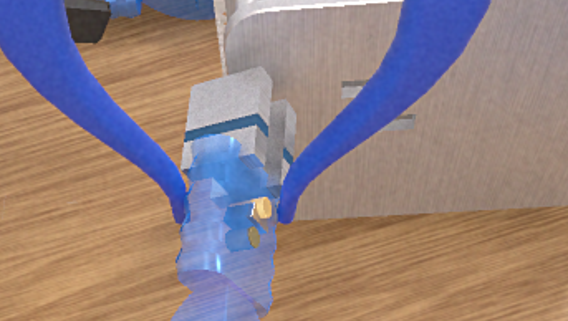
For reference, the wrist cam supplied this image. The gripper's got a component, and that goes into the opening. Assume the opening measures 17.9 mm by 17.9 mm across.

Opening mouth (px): (379, 106)
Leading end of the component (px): (245, 98)
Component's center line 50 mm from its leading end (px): (223, 303)
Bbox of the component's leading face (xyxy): [196, 68, 291, 124]
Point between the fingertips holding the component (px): (233, 215)
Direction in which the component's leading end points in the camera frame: [0.09, -0.93, 0.35]
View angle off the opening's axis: 49.0°
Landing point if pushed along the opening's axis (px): (244, 85)
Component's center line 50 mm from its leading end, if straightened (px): (249, 293)

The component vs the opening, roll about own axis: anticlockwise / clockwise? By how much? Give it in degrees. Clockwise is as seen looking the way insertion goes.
Anticlockwise, 23.6°

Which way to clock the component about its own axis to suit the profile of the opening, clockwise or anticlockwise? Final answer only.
Clockwise

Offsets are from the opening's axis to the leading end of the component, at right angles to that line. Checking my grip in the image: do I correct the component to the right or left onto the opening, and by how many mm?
Right, 30 mm

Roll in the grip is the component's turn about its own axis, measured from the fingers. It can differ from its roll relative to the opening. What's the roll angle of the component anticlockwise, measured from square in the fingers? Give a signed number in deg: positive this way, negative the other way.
+28.5

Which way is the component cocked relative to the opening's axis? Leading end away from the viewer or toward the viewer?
Toward

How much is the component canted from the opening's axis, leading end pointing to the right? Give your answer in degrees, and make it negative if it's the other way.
+6.5

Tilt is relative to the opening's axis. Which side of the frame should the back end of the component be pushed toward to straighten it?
Right

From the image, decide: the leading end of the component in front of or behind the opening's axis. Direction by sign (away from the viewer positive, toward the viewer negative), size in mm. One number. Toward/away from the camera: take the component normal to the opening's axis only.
-12
